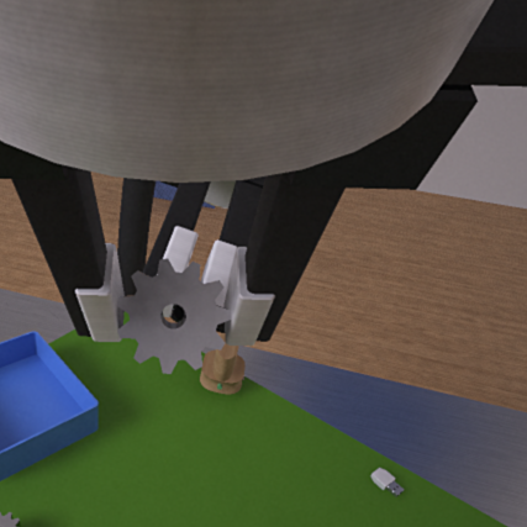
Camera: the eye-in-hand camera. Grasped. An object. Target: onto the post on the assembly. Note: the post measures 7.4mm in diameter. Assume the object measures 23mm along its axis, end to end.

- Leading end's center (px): [173, 312]
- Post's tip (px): [183, 312]
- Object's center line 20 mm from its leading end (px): [173, 315]
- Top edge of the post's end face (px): [183, 303]
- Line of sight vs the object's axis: 3°
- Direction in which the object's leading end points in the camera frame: [0.01, -0.05, 1.00]
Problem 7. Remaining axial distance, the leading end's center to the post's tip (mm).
Can't tell exactly from nearly end-on: about 0 to 3 mm. A look from the side would settle it.
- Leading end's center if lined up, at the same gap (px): [183, 312]
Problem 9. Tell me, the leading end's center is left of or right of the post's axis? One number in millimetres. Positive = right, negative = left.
-3
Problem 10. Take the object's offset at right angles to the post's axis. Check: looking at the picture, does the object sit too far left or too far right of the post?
Too far left
